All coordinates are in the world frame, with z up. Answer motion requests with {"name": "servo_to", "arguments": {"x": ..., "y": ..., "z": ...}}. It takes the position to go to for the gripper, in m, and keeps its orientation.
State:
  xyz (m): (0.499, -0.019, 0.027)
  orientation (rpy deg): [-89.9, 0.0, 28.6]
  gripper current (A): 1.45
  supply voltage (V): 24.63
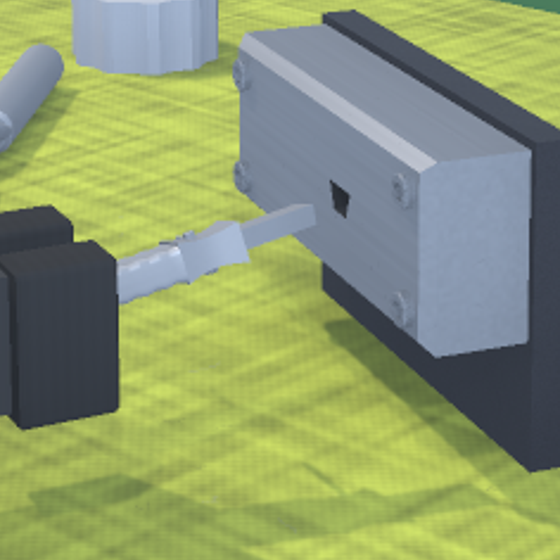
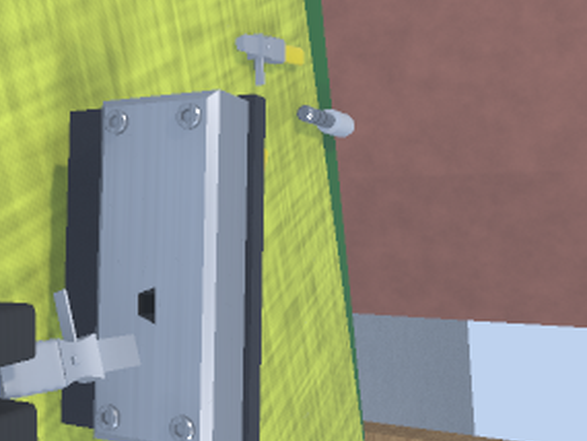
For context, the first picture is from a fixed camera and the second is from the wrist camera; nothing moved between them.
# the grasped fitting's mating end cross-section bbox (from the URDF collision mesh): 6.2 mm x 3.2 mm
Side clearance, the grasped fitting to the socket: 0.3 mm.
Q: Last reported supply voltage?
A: 24.63 V
